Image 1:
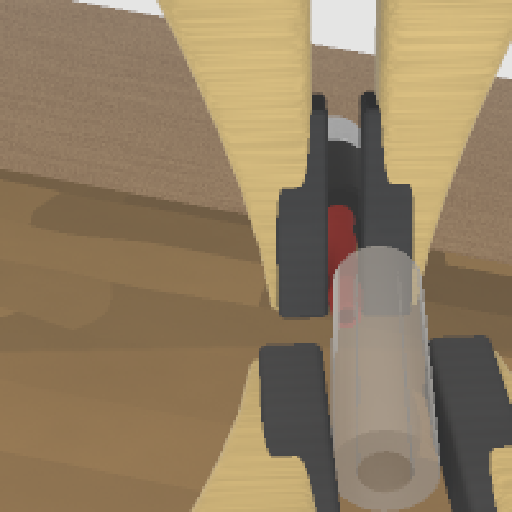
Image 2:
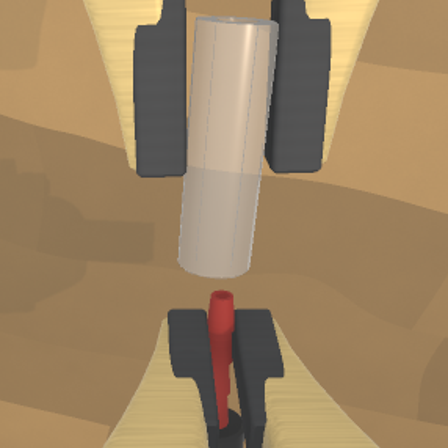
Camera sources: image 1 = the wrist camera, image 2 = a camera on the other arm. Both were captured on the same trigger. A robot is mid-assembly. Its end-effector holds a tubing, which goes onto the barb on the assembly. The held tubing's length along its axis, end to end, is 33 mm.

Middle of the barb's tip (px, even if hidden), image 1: [346, 315]
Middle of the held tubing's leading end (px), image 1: [377, 282]
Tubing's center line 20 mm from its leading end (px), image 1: [381, 387]
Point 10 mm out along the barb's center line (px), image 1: [350, 360]
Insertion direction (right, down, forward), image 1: [0.02, -0.60, 0.80]
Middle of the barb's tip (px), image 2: [222, 295]
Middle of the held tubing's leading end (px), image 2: [213, 264]
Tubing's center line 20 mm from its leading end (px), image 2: [227, 125]
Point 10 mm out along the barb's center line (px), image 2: [225, 240]
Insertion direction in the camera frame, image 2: [0.00, 0.88, 0.48]
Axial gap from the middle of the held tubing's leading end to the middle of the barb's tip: 11 mm
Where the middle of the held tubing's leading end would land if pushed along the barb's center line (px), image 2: [210, 331]
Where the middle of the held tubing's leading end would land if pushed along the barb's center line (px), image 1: [370, 235]
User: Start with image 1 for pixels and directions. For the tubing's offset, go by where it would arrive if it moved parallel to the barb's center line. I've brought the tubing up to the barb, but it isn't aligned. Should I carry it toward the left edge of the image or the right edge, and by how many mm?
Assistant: The left edge, 4 mm
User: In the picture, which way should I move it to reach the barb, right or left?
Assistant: left
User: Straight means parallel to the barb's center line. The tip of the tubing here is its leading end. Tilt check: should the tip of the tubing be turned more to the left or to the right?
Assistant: left
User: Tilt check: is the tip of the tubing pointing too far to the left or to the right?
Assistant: right
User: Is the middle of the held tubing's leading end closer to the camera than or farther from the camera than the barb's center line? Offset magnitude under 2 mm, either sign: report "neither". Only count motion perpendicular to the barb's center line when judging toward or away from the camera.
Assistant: Closer
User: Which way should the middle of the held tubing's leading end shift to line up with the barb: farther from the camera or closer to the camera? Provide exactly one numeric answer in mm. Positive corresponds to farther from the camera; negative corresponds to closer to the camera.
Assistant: 12
